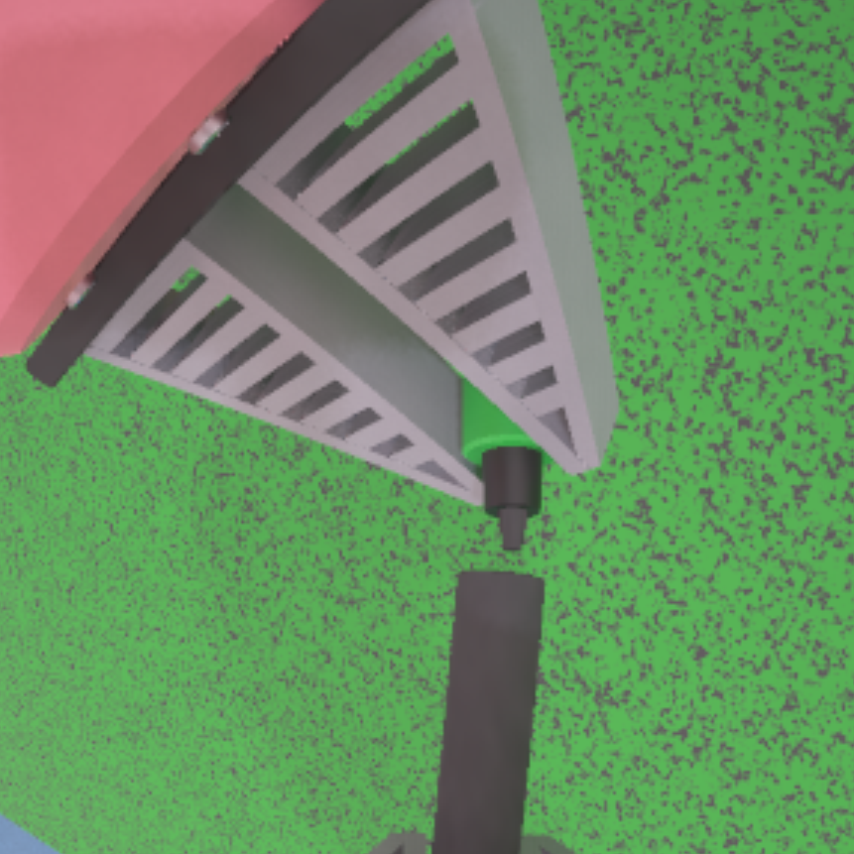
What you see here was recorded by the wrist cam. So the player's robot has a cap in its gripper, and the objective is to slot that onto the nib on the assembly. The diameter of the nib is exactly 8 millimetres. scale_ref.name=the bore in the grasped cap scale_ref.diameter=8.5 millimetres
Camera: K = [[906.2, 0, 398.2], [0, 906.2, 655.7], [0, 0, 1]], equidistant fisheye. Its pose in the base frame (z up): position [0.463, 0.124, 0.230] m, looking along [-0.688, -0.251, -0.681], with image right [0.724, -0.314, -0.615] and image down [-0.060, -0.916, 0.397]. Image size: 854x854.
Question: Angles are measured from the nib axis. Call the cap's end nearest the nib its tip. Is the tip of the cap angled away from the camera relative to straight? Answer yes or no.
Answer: no
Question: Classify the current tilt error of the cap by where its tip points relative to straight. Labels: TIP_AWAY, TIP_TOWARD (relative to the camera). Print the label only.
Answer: TIP_TOWARD
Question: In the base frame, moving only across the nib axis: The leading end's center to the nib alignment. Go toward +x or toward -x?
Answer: +x
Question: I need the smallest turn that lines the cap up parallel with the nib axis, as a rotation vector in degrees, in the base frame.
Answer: [0, 3, 5]
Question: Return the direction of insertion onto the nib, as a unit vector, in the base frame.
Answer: [0.00, 0.88, -0.48]
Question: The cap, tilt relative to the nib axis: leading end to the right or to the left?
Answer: Right
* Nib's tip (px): (512, 550)
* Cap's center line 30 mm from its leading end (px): (480, 807)
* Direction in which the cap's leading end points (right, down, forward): [0.09, -1.00, 0.03]
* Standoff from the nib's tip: 0.28 cm
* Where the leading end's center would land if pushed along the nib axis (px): (501, 555)
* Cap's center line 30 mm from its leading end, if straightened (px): (498, 809)
